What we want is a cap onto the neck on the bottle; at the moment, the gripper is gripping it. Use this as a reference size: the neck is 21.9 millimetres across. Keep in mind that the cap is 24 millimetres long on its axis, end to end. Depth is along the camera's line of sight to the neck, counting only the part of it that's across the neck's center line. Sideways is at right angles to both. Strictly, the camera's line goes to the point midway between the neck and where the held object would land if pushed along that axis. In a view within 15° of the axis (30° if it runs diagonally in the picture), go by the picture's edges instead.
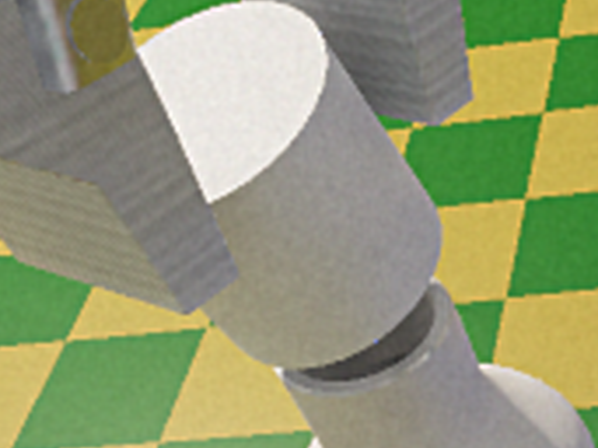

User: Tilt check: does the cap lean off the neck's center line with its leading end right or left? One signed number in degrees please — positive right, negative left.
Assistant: 10
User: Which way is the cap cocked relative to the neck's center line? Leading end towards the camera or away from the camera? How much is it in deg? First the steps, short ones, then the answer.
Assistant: If it were straight, the cap would be seen about 56° from end-on
It's seen about 50° from end-on
Its top leans 56 - 50 = 6° towards the camera, so its leading end points away from the camera
=> 6 deg away
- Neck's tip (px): (361, 326)
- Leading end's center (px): (332, 268)
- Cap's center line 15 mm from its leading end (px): (254, 174)
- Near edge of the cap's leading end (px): (374, 345)
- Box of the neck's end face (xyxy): [273, 267, 447, 391]
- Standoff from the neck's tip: 8.6 mm
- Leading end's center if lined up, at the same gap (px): (332, 268)
